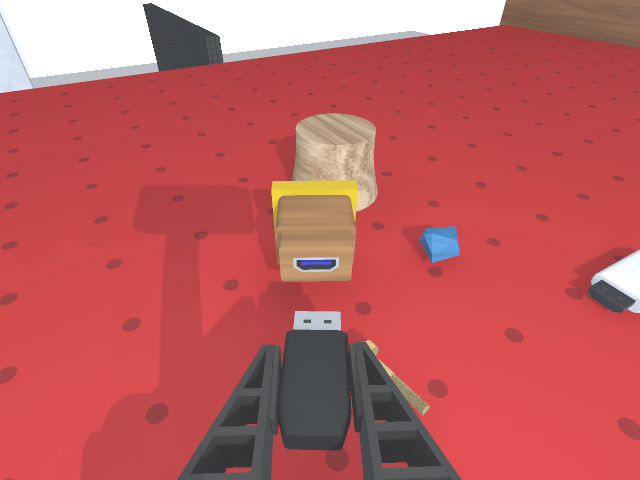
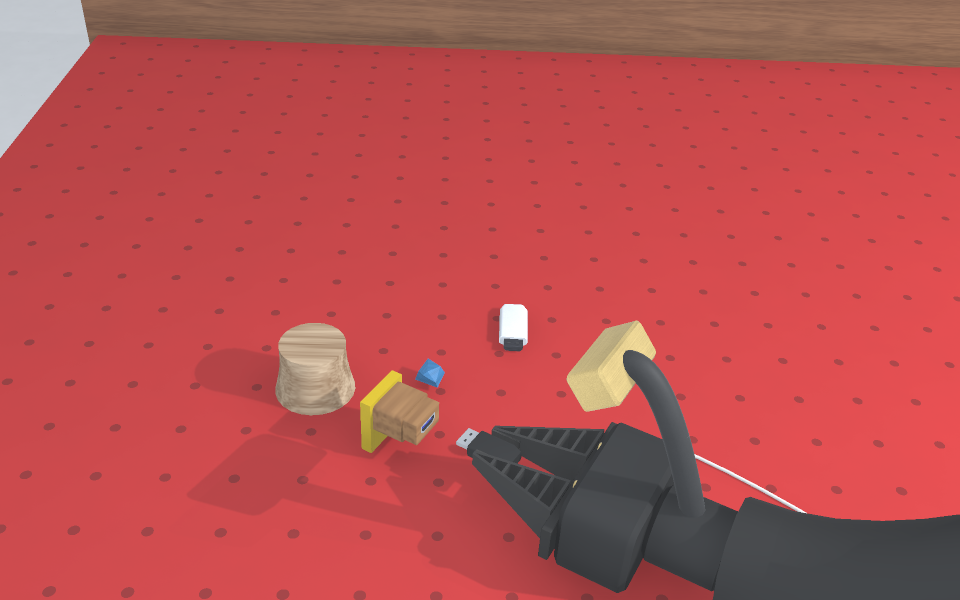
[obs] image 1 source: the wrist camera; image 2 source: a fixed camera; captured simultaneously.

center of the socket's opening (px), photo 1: (316, 264)
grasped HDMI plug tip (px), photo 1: (317, 315)
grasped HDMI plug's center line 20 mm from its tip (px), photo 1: (315, 372)
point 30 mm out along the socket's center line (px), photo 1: (318, 331)
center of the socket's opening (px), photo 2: (427, 423)
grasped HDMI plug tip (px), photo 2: (462, 437)
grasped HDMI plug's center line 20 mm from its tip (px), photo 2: (489, 450)
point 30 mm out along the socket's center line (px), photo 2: (469, 441)
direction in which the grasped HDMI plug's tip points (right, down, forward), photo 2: [-0.84, -0.33, 0.43]
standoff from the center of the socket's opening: 24.9 mm
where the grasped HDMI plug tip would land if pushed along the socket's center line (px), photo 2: (427, 422)
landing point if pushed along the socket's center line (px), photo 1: (316, 261)
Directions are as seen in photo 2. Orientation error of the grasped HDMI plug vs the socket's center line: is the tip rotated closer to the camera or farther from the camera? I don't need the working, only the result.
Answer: farther
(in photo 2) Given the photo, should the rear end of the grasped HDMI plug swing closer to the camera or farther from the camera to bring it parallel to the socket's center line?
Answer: farther
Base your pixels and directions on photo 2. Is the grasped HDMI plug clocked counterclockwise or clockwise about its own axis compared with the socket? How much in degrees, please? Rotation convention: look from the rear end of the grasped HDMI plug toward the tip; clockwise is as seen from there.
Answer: 1° counterclockwise
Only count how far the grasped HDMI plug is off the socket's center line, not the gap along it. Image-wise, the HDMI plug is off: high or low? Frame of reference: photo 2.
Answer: High
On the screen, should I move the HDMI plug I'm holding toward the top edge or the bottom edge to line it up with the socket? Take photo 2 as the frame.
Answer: bottom
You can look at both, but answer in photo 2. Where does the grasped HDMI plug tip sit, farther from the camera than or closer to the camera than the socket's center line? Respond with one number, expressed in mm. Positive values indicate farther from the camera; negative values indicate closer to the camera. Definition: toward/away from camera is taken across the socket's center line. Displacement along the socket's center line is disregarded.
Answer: -1.1
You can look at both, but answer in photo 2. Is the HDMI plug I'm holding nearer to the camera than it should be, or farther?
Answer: It's nearer than it should be.
